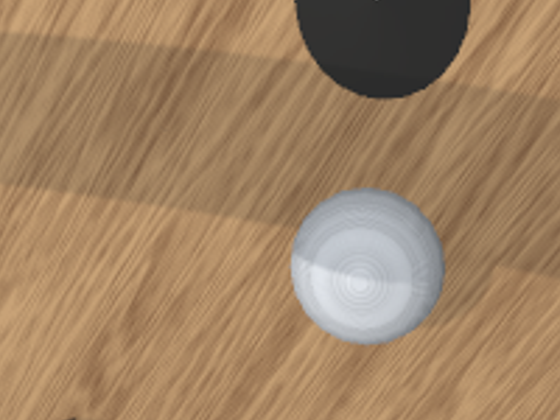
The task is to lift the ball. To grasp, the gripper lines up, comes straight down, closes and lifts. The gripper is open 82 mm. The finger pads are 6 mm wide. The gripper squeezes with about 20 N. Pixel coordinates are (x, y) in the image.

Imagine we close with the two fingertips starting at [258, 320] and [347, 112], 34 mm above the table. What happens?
A finger catches its edge, and pushes it aside.
